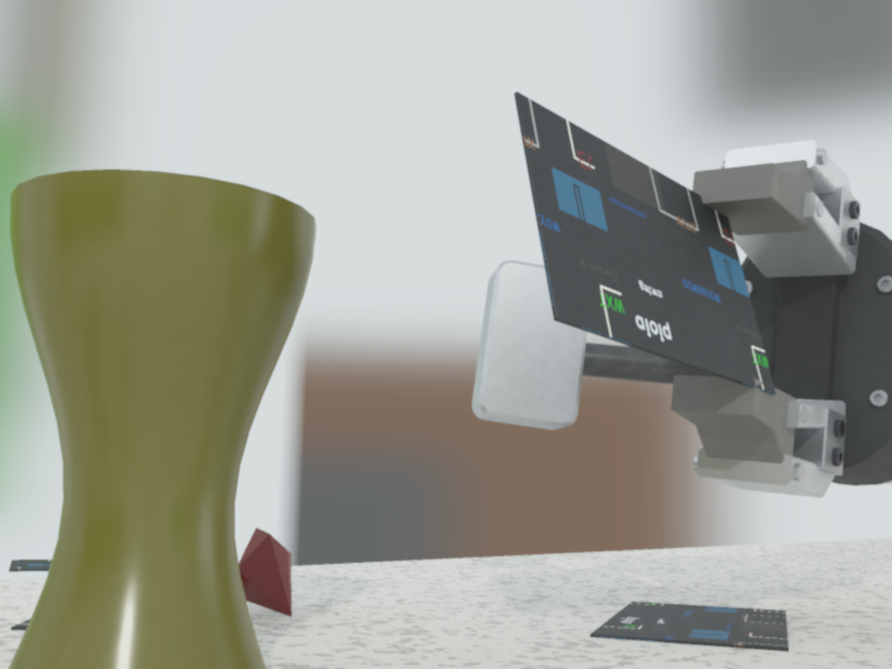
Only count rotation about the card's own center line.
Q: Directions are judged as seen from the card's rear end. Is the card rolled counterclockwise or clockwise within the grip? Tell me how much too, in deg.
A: Clockwise, 21°
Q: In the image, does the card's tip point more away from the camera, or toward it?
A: Toward
